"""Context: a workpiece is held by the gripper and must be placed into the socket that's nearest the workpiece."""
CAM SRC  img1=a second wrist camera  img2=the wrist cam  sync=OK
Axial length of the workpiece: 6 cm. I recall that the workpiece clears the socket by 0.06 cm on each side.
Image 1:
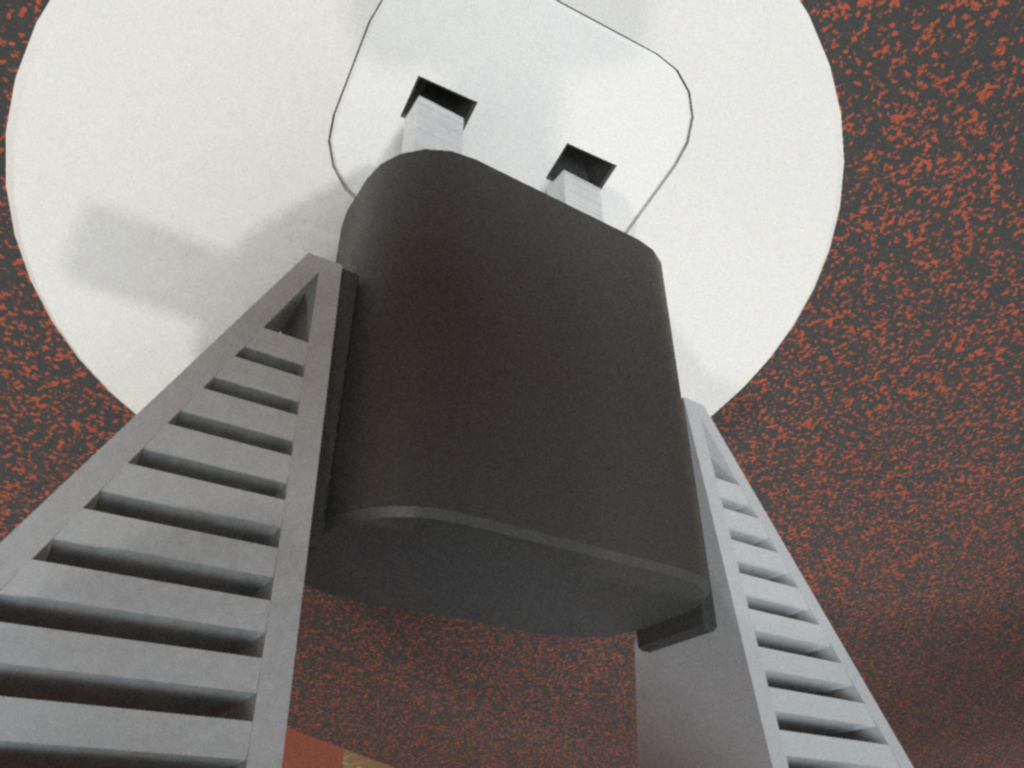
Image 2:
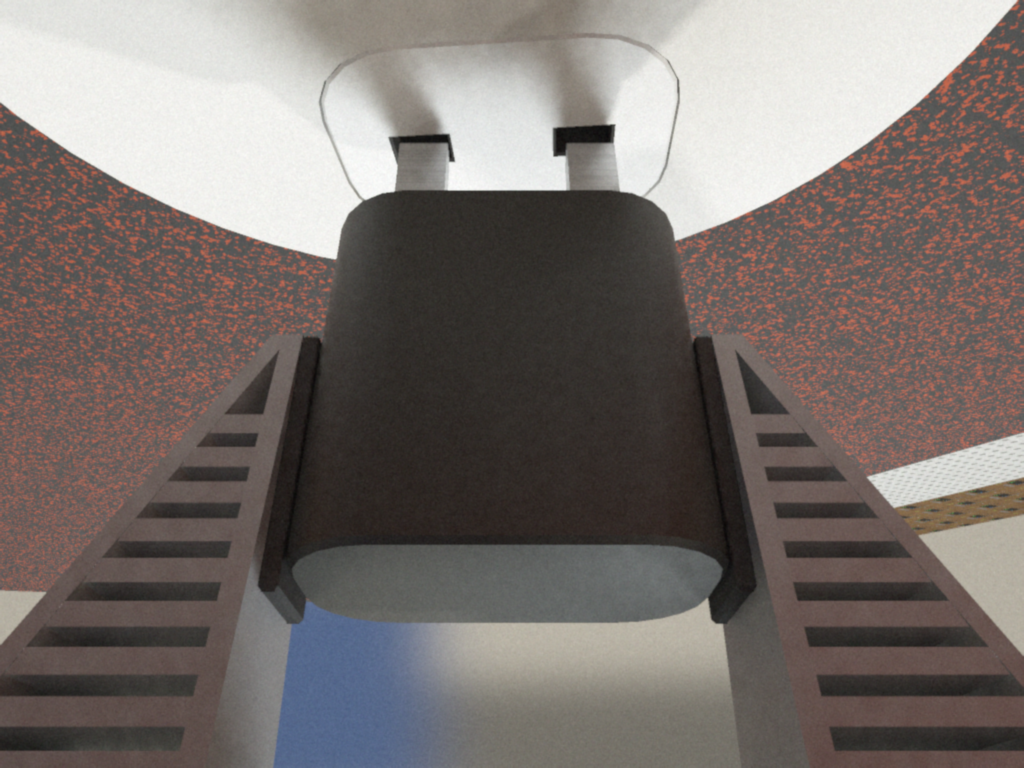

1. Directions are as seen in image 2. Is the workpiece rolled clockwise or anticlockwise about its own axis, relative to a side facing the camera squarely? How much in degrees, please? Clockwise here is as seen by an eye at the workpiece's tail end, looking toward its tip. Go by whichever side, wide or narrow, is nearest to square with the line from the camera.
0 deg

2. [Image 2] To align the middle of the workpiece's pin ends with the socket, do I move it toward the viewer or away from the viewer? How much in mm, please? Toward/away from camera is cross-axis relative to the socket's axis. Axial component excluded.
away, 0.9 mm

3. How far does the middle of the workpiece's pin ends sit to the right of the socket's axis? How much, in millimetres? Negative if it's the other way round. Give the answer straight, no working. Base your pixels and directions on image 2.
0.6

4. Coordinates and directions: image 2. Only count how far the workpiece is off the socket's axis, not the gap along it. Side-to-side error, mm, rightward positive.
0.6 mm

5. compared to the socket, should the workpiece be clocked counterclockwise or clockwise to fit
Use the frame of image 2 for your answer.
counterclockwise

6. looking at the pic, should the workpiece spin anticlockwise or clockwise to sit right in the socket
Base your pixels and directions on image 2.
anticlockwise

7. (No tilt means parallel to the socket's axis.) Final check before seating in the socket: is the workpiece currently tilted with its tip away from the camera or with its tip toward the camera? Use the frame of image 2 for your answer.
It is tilted with its tip 12° away from the camera.

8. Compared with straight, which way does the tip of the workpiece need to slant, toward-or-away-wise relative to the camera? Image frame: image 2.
Toward the camera
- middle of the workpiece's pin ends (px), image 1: (507, 152)
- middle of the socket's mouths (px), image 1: (513, 142)
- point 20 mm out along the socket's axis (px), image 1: (530, 226)
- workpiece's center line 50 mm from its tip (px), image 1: (507, 491)
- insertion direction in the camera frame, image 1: [-0.10, -0.71, 0.69]
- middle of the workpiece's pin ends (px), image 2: (507, 153)
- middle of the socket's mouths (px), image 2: (502, 145)
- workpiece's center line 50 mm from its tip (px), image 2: (507, 492)
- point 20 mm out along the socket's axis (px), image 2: (504, 273)
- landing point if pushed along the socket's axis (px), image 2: (507, 141)
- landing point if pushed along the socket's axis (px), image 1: (505, 145)

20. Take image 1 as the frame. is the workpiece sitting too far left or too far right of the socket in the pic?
too far left
